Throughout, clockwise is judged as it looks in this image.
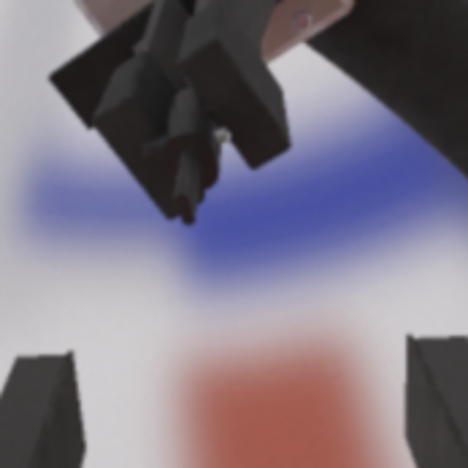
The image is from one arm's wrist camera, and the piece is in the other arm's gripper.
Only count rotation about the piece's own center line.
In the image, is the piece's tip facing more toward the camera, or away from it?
toward
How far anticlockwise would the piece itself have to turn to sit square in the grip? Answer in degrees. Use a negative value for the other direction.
18
